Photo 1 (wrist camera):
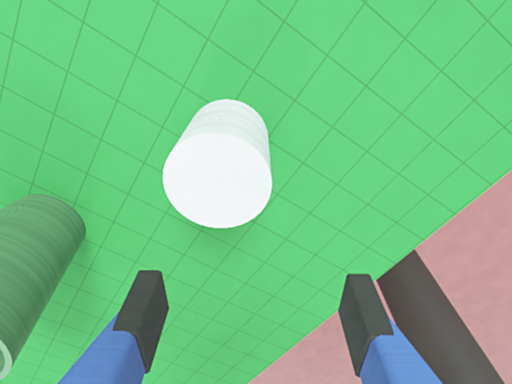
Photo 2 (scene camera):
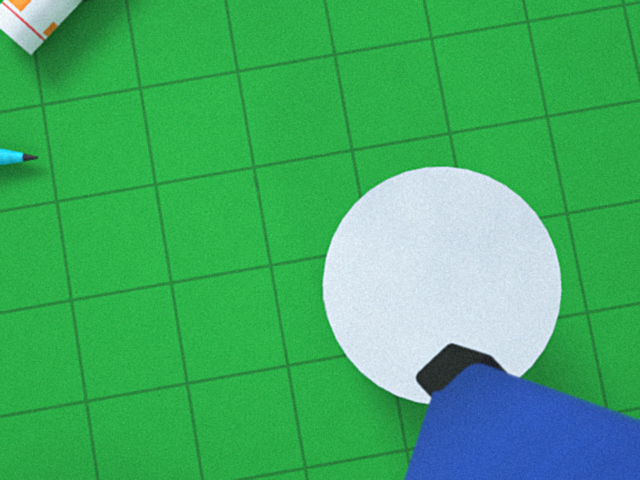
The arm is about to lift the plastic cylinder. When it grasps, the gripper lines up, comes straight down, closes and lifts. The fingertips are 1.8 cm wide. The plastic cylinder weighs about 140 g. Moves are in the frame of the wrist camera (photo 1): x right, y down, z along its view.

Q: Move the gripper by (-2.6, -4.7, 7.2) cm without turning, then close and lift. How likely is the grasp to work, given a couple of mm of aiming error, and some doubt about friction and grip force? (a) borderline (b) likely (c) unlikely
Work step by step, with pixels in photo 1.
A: Open fingertips: (159, 174) and (264, 175)
Their height above the table: 3.6 cm
Way in: a finger hits the plastic cylinder at (271, 189).
Answer: c

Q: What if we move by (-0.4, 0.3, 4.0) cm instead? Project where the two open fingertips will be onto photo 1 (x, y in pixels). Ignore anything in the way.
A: (183, 268) and (311, 270)

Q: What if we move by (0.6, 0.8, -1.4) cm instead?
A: (171, 330) and (373, 333)
